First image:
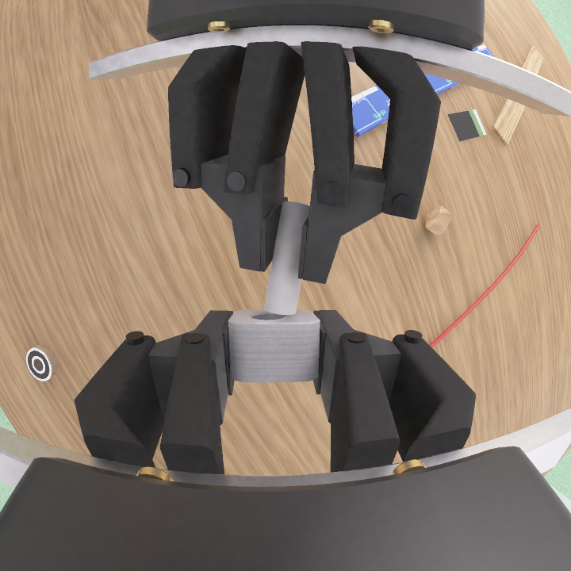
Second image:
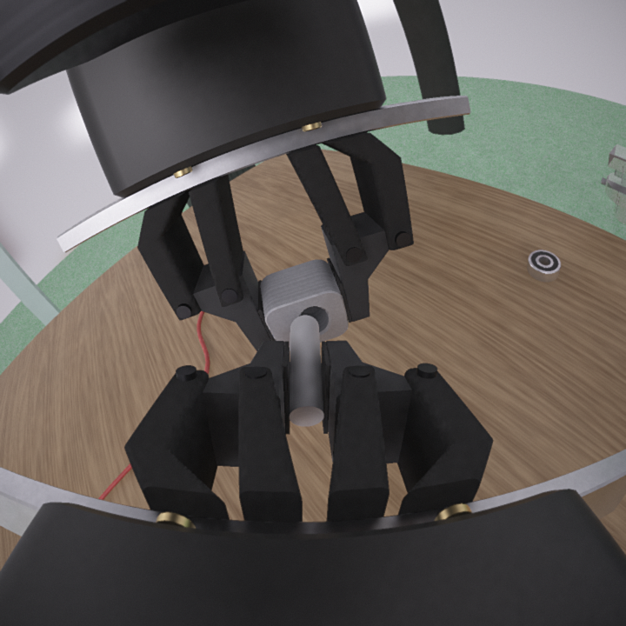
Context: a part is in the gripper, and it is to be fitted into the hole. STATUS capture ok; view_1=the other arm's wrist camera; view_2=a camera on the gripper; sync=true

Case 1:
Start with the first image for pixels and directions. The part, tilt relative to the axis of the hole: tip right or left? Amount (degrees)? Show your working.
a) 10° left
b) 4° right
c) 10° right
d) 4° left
Tip at [280, 310]
20 mm back along its center line: [292, 240]
If it were straight, that would be at [280, 239]
The difference has a component of 12.0 px right
At about 3.55 px/mm, that's 12.0 / 3.55 = 3.4 mm
Its back end leans asin(3.4 / 20) = 10° that way, so its tip points left
Answer: a

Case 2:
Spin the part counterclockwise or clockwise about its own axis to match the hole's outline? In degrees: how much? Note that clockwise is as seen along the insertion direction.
Counterclockwise, 18°
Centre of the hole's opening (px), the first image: [267, 315]
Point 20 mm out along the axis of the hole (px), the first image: [267, 244]
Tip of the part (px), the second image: [304, 329]
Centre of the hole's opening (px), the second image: [314, 322]
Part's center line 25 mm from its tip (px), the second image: [306, 400]
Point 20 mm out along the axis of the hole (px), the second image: [329, 374]
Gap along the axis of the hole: 1.3 mm
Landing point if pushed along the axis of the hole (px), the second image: [303, 325]
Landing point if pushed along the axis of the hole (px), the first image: [280, 315]
